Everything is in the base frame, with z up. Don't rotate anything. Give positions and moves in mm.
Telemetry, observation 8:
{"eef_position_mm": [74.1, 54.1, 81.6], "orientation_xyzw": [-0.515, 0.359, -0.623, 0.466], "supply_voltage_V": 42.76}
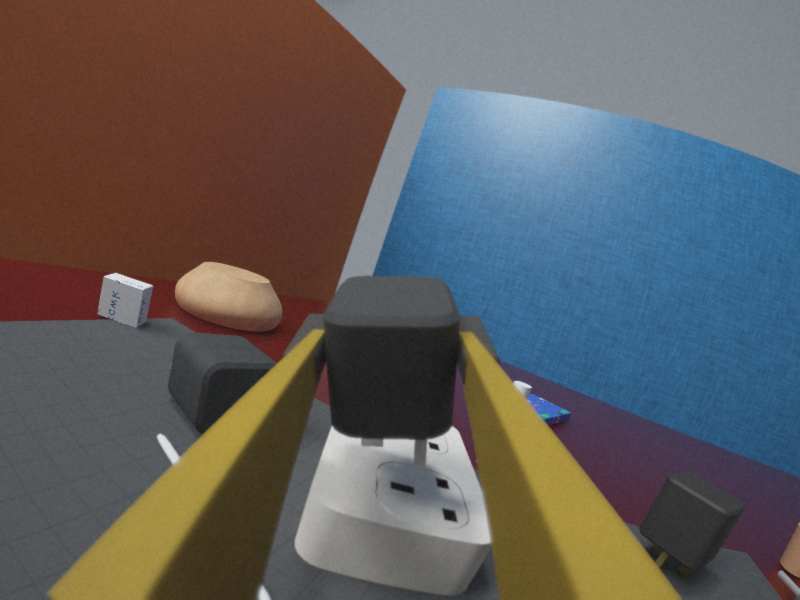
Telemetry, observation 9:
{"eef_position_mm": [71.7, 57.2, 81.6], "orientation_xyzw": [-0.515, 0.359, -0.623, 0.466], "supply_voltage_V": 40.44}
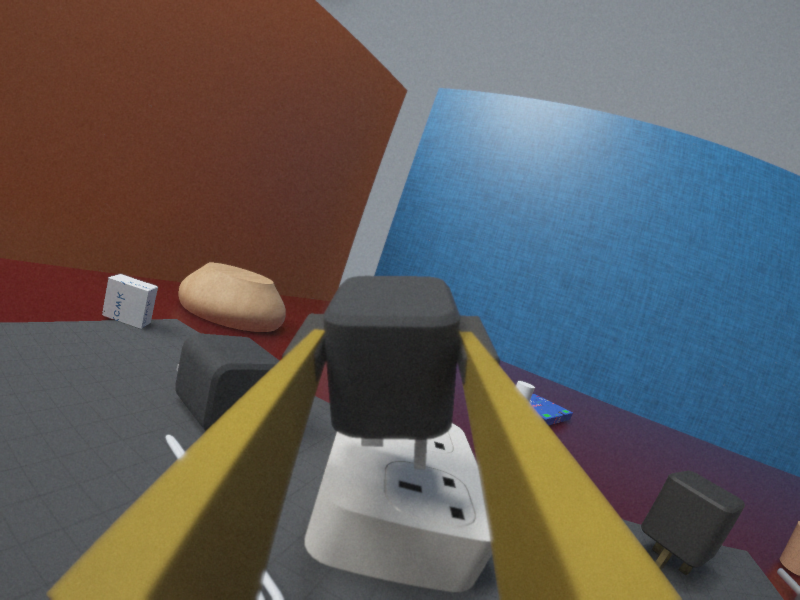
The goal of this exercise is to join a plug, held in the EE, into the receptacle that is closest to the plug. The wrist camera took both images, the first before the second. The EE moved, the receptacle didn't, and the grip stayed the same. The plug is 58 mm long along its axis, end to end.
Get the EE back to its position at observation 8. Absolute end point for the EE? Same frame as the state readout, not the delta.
[74.1, 54.1, 81.6]

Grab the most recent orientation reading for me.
[-0.515, 0.359, -0.623, 0.466]
